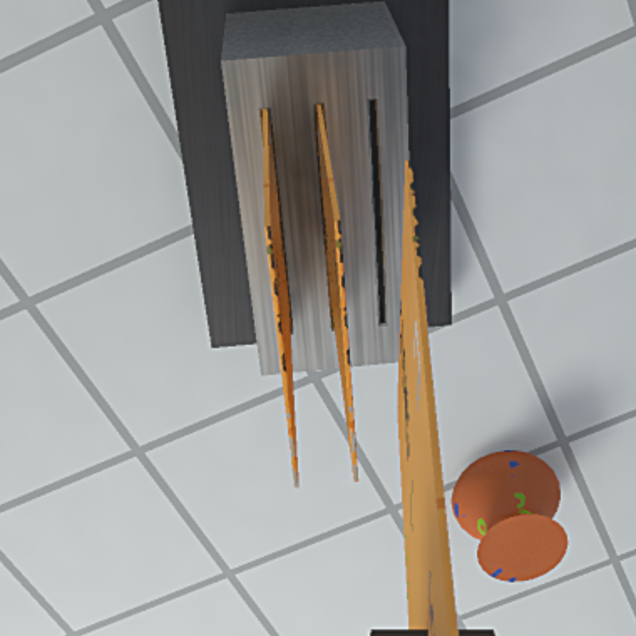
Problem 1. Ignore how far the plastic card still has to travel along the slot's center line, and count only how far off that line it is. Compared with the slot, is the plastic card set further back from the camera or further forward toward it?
Further forward

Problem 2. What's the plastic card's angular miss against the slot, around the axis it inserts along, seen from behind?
3 degrees clockwise

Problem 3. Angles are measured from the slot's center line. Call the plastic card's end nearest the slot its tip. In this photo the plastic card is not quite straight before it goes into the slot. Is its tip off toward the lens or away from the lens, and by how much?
Toward the lens, 4°

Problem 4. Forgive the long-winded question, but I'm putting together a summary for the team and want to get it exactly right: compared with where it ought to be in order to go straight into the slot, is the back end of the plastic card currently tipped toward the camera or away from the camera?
Away

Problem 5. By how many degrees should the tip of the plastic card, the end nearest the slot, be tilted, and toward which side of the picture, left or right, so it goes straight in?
6° to the left
